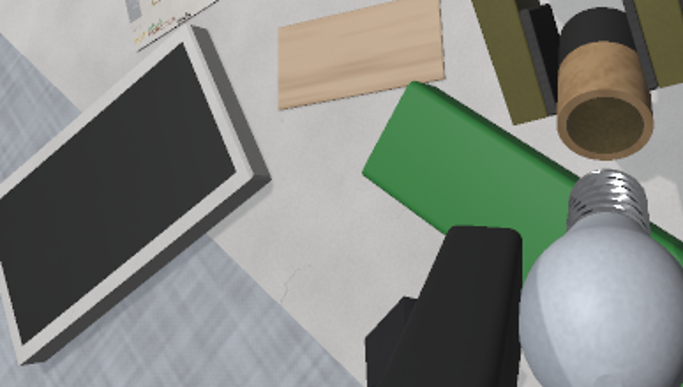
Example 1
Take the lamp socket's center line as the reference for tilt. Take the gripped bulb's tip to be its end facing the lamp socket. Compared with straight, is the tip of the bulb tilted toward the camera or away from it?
The tip is tilted 16.1° away from the camera.
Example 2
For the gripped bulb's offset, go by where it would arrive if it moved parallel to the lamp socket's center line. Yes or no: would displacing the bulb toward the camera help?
No
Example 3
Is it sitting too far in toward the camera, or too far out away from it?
Too far in toward the camera
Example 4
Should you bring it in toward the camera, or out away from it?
Out away from it
